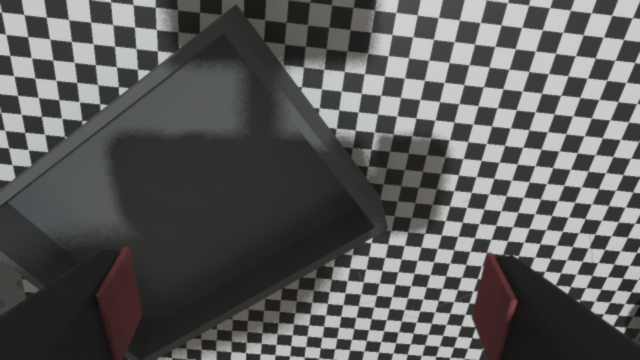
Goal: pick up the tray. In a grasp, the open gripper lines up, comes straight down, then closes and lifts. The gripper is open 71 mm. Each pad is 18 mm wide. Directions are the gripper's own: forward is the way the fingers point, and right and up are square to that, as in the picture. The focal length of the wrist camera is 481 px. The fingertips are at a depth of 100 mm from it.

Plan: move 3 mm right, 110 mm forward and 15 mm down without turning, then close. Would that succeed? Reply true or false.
true
